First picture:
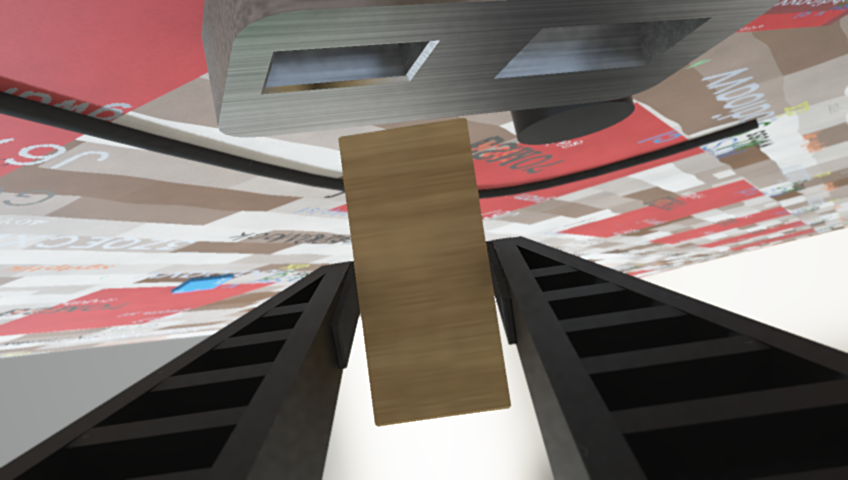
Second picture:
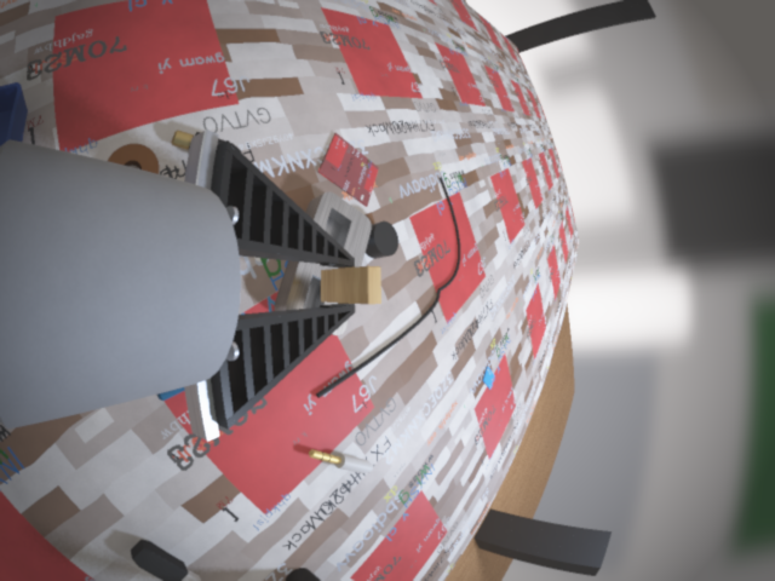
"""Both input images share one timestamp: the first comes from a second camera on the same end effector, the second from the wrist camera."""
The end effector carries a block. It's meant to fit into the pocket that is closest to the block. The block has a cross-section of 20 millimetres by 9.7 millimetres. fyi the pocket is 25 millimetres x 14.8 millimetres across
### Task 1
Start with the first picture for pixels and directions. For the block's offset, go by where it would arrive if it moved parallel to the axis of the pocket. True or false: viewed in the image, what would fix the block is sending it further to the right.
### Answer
False
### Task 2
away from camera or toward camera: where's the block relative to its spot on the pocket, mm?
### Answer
toward camera, 1.3 mm
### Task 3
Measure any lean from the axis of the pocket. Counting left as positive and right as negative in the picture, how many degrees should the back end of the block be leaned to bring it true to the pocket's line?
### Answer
-4°
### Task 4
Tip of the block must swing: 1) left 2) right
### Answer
1
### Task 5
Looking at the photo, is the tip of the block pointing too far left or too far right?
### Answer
It's pointing too far right.
